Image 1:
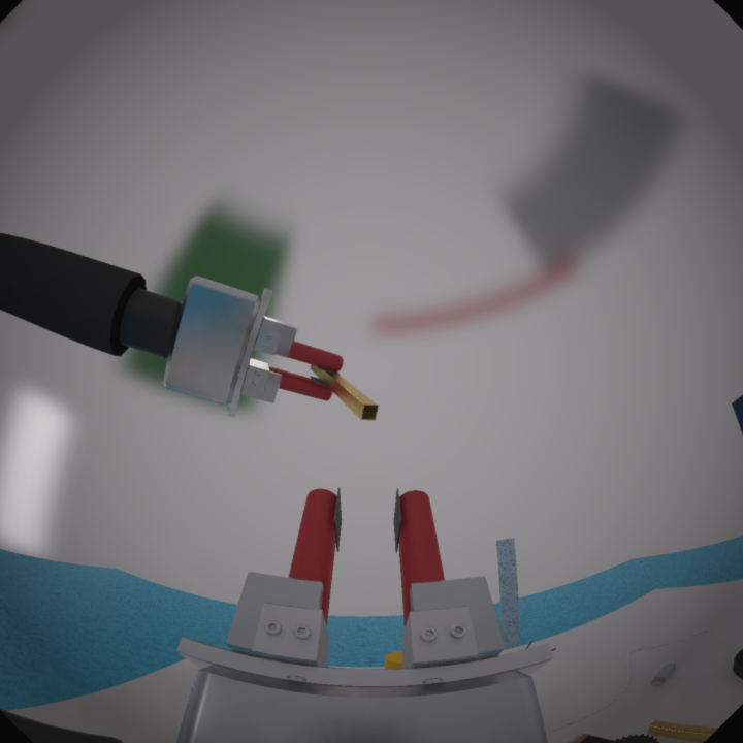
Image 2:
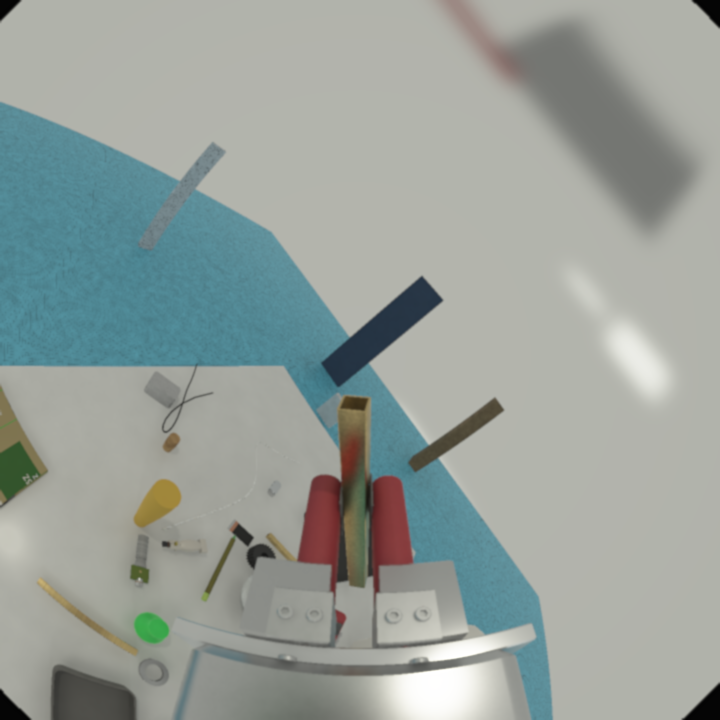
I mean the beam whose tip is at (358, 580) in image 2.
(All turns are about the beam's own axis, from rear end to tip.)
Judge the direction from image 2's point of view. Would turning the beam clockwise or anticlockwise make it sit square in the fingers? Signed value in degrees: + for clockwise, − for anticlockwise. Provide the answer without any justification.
-10

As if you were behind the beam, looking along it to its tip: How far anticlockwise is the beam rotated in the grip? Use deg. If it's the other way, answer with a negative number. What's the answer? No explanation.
-10

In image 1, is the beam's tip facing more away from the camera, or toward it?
toward

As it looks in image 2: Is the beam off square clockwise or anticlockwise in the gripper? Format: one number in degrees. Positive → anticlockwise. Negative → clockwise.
-10
